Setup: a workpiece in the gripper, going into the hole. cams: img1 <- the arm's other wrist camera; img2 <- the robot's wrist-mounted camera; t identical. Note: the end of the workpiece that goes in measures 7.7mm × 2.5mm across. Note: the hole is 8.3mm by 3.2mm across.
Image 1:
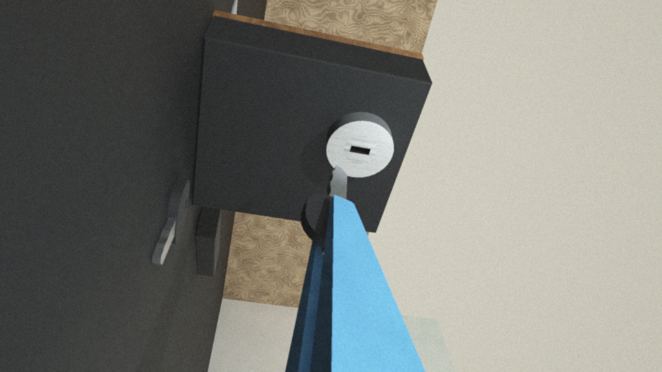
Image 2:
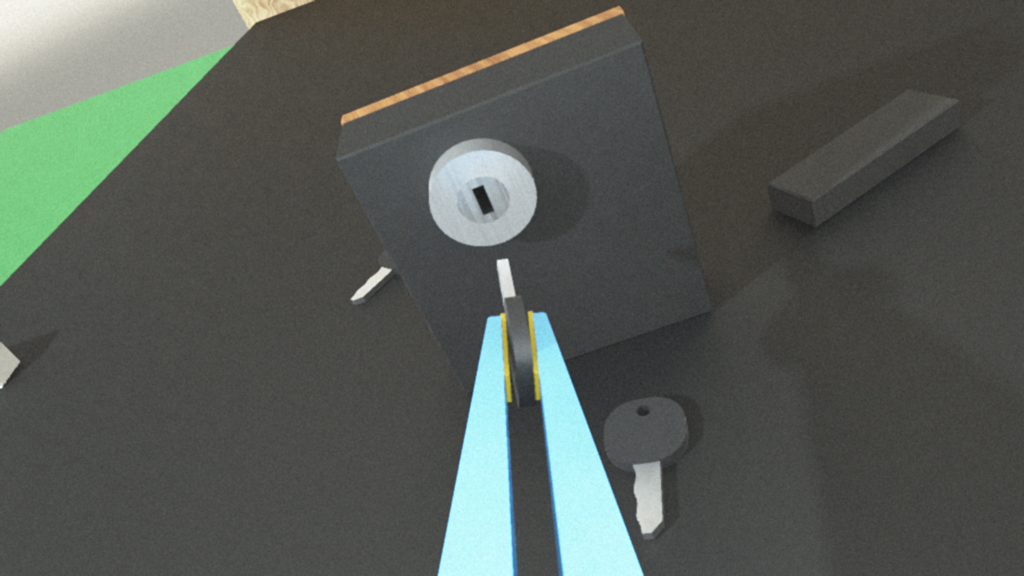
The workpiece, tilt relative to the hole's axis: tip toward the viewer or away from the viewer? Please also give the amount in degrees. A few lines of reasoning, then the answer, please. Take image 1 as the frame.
Tip at (337, 168)
10 mm back along its center line: (336, 184)
If it were straight, that would be at (338, 184)
The difference has a component of 0.2 px toward the viewer
At about 2.17 px/mm, that's 0.2 / 2.17 = 0.1 mm
Its tail end leans asin(0.1 / 10) = 1° that way, so its tip points away from the viewer
Answer: 1° away

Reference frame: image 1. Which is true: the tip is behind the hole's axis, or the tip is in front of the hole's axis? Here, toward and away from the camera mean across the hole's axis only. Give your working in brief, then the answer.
Image 1: tip at (337, 168), hole at (360, 150)
Image 2: tip at (502, 264), hole at (483, 200)
Let g be the gap along the axis, d the offset away from image 1's camera, and s the offset to the right in image 1
s ≈ -9.7 mm
In image 1 it looks 5.9 mm out along the axis: 0.55 g + 0.83 d + 0.04 s = 5.9
In image 2 it looks 16.3 mm out along the axis: 0.47 g - 0.48 d - 0.74 s = 16.3
Solving: g = 16.2 mm, d = -3.2 mm
Answer: in front

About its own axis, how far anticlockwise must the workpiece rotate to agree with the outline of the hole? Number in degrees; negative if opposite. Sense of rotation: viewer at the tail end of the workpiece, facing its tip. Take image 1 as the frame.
+16

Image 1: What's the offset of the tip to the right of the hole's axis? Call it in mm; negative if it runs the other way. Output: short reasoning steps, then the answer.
Tip at (337, 168), hole at (360, 150)
Gap along the axis ≈ 16.0 mm
Pushed straight in, it lands at (335, 145)
Its miss has a component of 23.7 px to the left
Scale that way ≈ 2.45 px/mm
Offset = 23.7 / 2.45 = 9.7 mm
Answer: -9.7

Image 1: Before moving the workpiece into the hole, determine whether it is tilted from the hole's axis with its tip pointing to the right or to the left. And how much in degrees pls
4° right

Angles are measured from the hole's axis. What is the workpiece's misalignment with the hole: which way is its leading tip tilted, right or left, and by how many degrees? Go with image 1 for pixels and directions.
Right, 4 degrees

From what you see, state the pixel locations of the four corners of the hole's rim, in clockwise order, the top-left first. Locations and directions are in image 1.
(351, 145), (370, 148), (368, 155), (349, 151)

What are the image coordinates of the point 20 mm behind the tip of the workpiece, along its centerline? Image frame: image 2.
(512, 317)

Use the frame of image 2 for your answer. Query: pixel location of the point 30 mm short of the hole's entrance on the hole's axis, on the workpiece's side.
(491, 263)

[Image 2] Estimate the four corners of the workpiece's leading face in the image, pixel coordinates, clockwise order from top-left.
(496, 261), (507, 260), (507, 267), (497, 269)

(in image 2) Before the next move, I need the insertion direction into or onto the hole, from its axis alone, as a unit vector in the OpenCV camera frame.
[-0.09, -0.57, 0.82]

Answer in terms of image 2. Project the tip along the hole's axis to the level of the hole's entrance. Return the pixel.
(497, 231)
